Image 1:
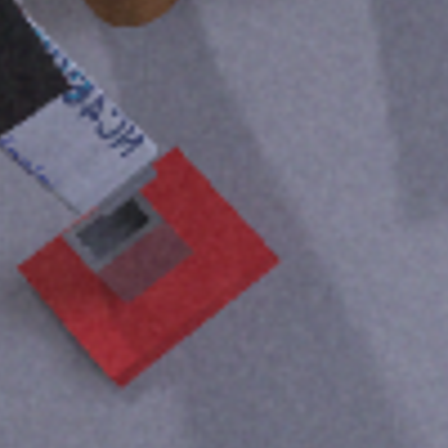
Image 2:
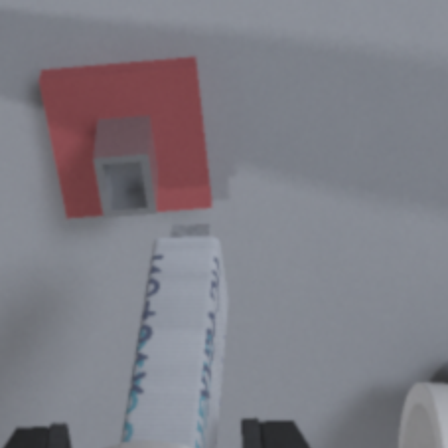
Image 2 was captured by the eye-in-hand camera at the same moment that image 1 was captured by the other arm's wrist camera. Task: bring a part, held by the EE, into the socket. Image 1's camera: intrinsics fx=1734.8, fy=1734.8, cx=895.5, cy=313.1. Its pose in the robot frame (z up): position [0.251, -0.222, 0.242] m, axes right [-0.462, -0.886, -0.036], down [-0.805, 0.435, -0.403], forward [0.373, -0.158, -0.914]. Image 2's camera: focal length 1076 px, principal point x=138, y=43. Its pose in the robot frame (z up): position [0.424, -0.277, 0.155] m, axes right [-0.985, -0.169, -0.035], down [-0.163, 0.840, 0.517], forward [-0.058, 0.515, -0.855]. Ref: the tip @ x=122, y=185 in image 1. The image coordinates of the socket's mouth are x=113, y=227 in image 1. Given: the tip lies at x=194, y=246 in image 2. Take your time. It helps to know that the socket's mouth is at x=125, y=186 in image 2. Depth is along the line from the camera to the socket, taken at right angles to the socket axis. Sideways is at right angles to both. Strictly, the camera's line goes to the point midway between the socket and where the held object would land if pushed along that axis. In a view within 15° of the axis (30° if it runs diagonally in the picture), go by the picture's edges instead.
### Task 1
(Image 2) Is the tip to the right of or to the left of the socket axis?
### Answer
right
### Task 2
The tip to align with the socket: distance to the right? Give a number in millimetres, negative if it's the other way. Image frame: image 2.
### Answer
-11.0
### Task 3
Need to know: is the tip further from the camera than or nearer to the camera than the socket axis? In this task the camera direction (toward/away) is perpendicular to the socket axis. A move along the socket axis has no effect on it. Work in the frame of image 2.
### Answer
nearer
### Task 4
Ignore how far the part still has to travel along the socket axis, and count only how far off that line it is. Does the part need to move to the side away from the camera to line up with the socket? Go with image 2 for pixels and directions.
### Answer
Yes
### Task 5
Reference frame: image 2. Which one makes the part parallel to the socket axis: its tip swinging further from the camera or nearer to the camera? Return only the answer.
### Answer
further
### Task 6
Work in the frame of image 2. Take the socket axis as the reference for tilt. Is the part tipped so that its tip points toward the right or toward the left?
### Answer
Its tip points toward the right.
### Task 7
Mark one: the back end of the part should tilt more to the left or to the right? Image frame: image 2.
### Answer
right
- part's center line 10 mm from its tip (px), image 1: x=82, y=146
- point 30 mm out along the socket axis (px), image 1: x=12, y=127
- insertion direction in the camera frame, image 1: [0.04, 0.40, 0.91]
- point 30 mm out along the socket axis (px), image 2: x=116, y=320
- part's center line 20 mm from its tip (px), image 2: x=181, y=357
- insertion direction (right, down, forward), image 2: [0.04, -0.52, 0.85]
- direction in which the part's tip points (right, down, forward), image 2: [0.13, -0.56, 0.82]
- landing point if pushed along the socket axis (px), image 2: x=193, y=154
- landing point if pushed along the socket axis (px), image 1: x=188, y=254
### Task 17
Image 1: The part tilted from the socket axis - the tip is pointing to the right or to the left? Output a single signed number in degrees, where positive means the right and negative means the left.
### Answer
2.4
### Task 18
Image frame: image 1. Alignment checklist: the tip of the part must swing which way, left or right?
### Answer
left
